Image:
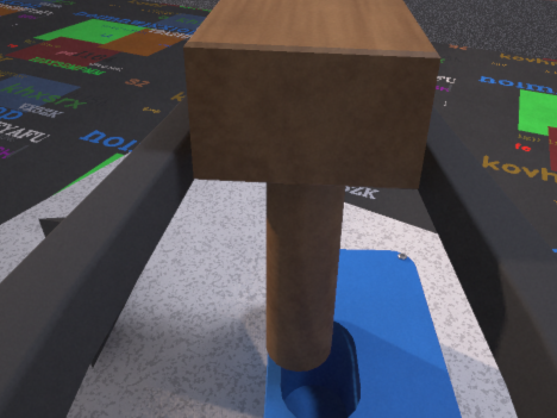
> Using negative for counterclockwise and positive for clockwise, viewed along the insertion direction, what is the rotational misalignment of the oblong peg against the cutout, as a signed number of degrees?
+2°
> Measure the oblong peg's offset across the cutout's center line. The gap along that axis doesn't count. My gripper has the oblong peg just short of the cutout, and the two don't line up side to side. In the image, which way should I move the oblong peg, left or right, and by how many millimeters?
Right, 8.4 mm
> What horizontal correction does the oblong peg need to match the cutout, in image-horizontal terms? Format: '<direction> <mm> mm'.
right 8.4 mm
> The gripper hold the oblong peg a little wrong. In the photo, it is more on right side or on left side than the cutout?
Left side
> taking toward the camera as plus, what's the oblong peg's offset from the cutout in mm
-10.3 mm
